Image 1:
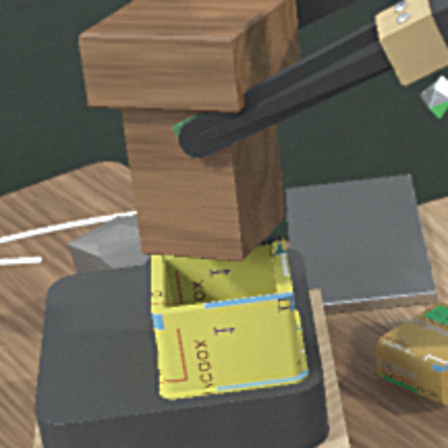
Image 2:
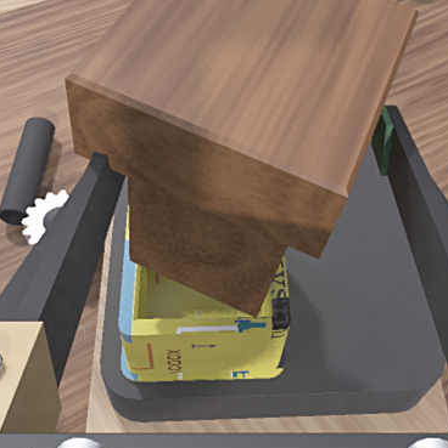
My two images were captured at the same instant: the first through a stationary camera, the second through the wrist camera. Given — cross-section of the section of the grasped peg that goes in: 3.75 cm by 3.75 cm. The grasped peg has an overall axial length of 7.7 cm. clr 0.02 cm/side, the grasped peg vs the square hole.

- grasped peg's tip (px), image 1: (214, 237)
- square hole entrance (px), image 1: (219, 273)
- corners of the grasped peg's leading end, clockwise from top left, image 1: (145, 254), (189, 214), (282, 220), (242, 261)
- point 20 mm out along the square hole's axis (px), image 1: (212, 220)
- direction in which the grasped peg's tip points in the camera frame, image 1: [0.10, 0.85, 0.52]
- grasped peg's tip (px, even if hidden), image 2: (220, 235)
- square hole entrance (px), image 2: (205, 256)
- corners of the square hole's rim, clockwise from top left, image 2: (144, 203), (264, 202), (272, 314), (137, 317)
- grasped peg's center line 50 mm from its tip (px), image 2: (243, 126)
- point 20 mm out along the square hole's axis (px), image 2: (206, 220)
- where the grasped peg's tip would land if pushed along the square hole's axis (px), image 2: (219, 255)
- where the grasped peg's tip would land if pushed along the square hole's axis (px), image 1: (219, 268)

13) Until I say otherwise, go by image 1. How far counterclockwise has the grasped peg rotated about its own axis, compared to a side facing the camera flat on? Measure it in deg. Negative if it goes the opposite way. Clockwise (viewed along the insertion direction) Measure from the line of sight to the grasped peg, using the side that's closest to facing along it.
-26

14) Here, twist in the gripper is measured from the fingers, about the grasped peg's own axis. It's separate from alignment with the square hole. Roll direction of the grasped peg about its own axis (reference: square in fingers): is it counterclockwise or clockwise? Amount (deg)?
clockwise, 22 deg

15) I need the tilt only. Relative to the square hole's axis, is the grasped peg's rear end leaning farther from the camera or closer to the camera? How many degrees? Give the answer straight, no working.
farther, 4 deg

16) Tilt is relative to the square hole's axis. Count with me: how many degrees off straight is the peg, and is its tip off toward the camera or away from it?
4 degrees, toward the camera.

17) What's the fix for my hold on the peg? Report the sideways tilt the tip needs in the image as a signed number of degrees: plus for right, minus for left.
2°

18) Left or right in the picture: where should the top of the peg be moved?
Left

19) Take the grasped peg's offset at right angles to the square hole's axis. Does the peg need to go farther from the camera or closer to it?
Closer to the camera, by 4 mm.

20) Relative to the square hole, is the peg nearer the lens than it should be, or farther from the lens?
Farther

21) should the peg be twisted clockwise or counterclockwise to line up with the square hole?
counterclockwise
